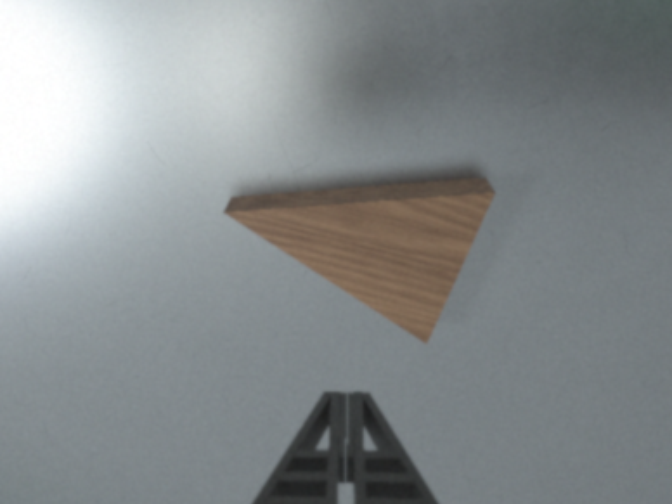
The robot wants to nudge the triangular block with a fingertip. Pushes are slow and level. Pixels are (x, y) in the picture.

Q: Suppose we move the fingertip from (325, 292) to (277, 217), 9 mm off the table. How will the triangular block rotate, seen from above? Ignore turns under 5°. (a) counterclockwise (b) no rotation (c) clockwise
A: c
